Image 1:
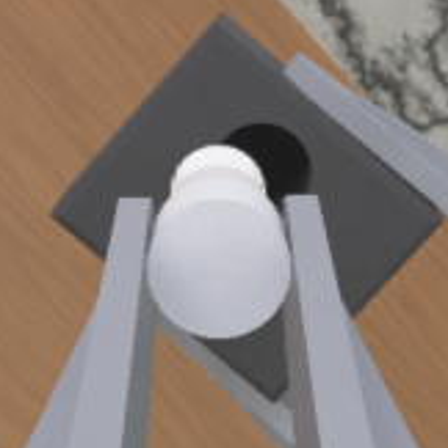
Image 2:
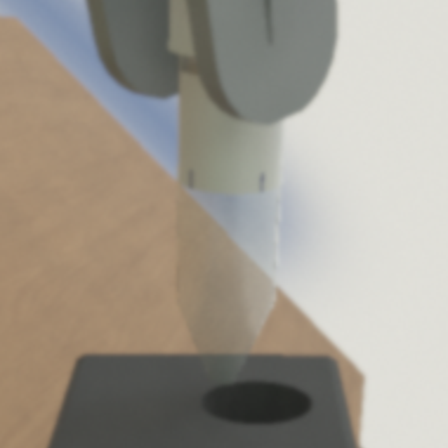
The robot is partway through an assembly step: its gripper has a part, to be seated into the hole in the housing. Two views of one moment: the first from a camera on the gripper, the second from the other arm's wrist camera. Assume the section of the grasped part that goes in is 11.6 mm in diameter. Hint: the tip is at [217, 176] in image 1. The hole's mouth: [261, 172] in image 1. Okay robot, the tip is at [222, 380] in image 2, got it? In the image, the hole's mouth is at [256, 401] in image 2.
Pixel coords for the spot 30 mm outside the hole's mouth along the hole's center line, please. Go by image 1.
[261, 221]
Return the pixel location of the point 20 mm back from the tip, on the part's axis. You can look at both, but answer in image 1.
[218, 207]
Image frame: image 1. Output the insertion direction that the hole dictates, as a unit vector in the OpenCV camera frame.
[0.04, -0.16, 0.99]
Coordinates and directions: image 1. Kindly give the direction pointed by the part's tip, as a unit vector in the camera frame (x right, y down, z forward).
[0.00, -0.16, 0.99]
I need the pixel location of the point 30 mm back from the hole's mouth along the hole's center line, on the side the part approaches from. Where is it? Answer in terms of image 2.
[261, 145]
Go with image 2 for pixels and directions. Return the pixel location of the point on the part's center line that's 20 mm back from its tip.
[227, 217]
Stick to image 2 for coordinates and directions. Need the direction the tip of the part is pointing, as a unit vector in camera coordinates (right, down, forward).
[-0.02, 0.91, 0.42]
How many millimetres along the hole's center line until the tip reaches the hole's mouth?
1.1 mm
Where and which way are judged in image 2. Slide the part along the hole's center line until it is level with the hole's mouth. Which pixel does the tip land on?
[222, 388]
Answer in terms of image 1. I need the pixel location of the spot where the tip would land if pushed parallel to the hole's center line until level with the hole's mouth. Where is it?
[218, 175]
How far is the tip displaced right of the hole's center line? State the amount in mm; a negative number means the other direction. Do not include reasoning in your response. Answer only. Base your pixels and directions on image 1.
-5.7
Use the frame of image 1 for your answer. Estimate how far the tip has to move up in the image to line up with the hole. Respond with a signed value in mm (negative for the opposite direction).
0.5
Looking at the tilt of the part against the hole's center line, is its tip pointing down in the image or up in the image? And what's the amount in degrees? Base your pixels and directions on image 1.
0.4° down
